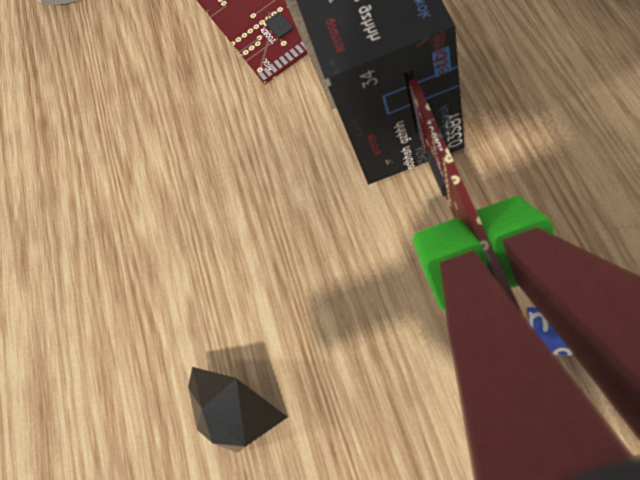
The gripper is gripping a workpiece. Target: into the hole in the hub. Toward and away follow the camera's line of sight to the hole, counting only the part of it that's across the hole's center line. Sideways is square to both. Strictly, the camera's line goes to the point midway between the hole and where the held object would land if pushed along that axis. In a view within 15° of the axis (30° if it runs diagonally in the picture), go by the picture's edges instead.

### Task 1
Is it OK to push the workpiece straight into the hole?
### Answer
Yes. It's lined up and straight, so push it straight in.
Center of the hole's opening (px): (414, 104)
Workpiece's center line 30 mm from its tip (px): (468, 225)
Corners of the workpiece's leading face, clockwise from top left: (408, 80), (415, 77), (426, 136), (420, 139)
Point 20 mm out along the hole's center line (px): (446, 176)
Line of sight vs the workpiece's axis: 56°
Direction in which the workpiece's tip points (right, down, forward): [-0.27, -0.86, 0.43]
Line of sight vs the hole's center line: 55°
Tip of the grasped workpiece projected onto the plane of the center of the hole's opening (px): (415, 104)
